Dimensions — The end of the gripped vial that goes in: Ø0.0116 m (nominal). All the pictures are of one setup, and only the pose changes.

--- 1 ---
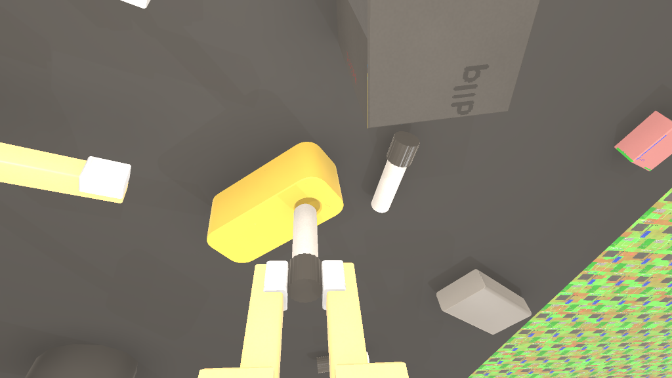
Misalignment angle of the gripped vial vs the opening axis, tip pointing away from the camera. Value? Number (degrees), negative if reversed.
8

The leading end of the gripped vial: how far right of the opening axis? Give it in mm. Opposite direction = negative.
-1.6

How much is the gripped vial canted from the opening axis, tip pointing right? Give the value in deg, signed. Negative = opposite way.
3

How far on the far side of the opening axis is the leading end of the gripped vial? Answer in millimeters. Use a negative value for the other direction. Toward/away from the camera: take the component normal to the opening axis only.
-0.1

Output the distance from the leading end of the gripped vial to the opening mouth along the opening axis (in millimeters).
3.0 mm

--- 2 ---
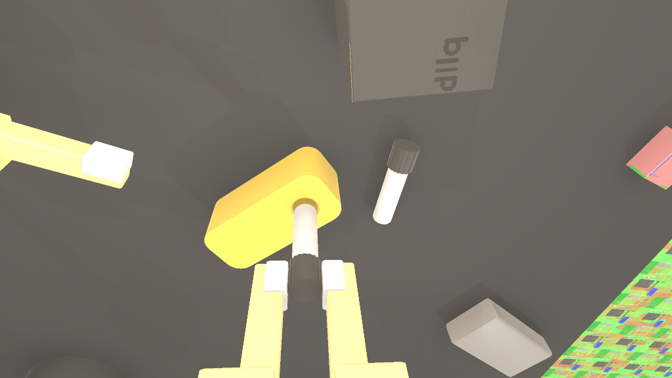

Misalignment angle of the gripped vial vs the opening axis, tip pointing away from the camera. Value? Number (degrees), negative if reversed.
0

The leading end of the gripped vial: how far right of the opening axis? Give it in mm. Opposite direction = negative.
0.0

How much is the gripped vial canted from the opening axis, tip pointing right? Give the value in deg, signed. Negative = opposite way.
0

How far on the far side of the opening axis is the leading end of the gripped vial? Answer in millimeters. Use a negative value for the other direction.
0.0

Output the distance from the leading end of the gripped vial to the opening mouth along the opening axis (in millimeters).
2.3 mm

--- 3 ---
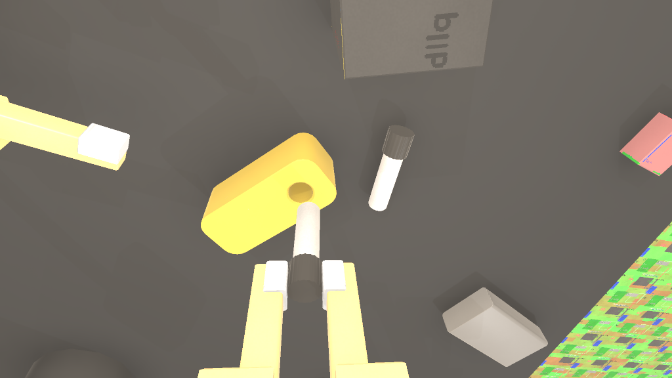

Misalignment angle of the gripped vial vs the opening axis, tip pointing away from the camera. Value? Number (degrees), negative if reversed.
-2

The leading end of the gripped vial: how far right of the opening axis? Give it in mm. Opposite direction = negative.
4.2

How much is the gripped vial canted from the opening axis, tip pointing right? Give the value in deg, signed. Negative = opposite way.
2

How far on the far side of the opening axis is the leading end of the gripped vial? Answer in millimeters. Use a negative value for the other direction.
4.1

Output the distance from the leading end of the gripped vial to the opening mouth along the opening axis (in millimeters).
8.4 mm

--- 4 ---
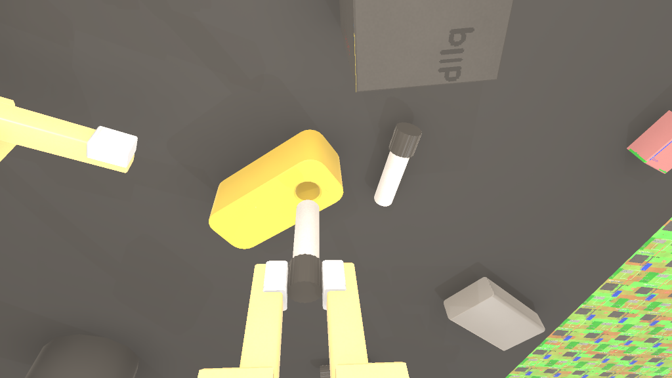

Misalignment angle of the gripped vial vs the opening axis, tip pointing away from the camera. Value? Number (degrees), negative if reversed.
0

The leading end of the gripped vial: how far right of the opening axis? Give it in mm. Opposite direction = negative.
0.1

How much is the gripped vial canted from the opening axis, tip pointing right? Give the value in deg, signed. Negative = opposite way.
2

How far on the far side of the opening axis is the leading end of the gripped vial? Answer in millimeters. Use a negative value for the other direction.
2.0

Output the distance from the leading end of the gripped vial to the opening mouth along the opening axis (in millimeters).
9.7 mm

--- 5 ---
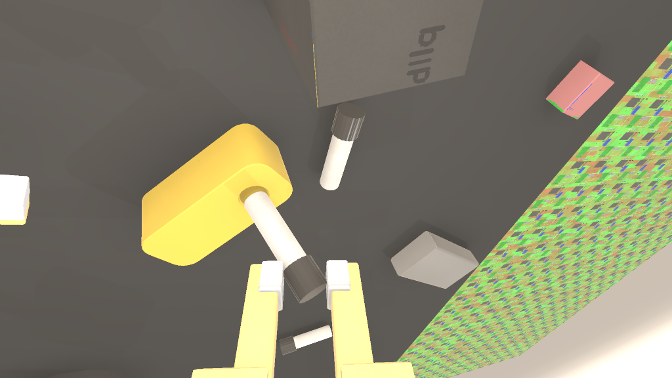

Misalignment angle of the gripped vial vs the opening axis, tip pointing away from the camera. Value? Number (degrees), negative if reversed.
-15

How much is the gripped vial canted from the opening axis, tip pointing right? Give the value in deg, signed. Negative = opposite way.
-16

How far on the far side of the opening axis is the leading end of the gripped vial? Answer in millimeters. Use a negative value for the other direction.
-2.1

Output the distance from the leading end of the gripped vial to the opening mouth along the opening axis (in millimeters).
3.0 mm
